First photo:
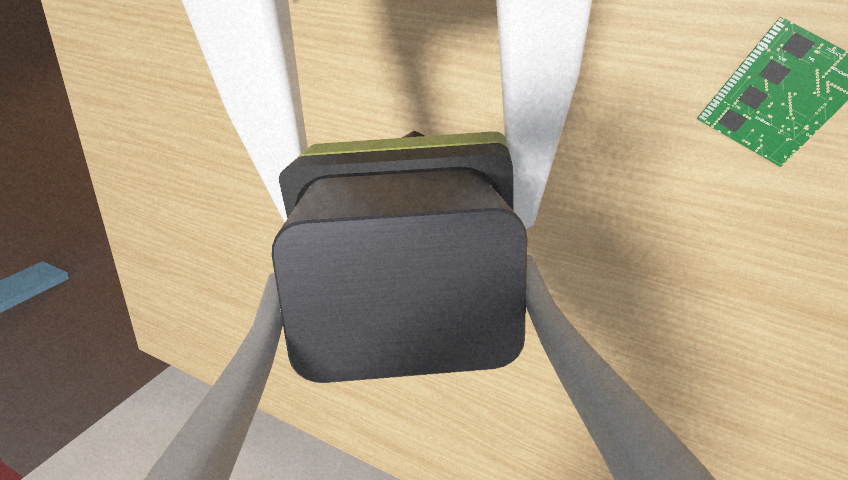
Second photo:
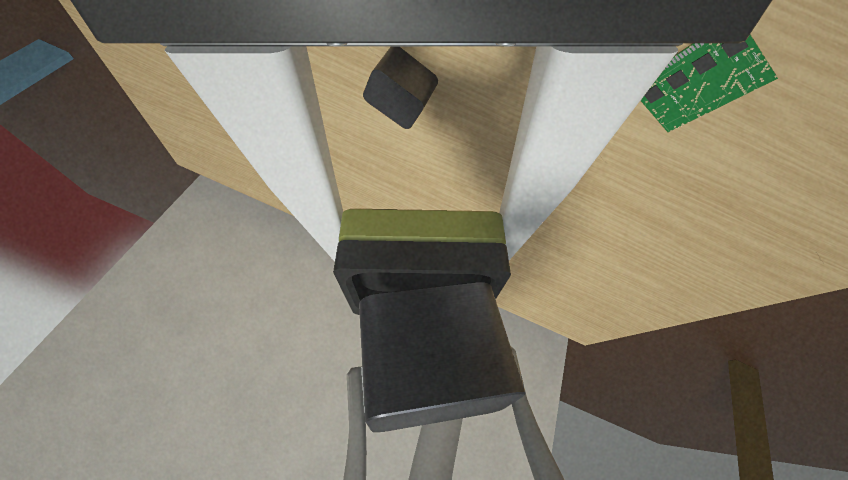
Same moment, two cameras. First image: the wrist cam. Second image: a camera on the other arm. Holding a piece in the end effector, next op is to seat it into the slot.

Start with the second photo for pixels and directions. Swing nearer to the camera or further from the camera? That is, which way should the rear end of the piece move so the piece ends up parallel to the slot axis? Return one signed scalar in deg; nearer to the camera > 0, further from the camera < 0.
-5.2
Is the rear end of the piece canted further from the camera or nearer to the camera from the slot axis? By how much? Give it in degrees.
5.2° nearer
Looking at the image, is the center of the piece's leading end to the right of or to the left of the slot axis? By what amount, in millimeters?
1 mm right
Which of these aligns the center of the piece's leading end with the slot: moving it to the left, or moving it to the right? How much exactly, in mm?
1 mm left
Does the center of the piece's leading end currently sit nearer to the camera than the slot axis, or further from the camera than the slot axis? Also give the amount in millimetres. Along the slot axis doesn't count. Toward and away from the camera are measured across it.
6 mm nearer
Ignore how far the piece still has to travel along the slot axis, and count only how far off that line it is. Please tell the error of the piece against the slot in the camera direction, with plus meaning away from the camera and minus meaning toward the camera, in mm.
-6 mm
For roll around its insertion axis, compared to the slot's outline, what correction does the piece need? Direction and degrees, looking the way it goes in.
Counterclockwise 2.3°
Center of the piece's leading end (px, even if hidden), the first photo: (400, 238)
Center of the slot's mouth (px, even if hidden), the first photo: (401, 246)
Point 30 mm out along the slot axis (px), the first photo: (384, 305)
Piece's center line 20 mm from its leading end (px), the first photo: (402, 267)
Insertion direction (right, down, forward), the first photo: [0.08, -0.43, 0.90]
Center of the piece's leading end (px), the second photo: (424, 308)
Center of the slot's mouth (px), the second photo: (420, 296)
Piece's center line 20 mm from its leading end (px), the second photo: (434, 361)
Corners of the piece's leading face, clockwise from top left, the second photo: (358, 295), (493, 280), (474, 319), (366, 333)
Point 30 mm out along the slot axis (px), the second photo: (420, 374)
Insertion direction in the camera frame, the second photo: [0.01, -0.87, 0.50]
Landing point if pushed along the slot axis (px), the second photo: (424, 291)
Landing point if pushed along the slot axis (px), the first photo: (403, 227)
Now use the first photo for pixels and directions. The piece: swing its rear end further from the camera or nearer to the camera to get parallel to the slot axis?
Further
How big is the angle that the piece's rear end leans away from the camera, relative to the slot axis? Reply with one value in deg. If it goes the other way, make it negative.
-8.4
